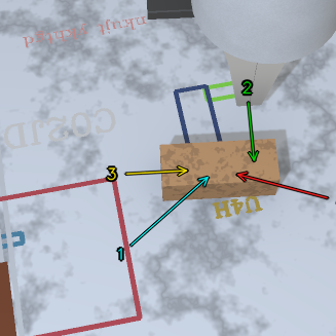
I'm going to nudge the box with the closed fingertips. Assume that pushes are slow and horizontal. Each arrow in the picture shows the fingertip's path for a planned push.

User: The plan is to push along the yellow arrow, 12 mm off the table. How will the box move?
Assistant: It slides along with almost no turn.
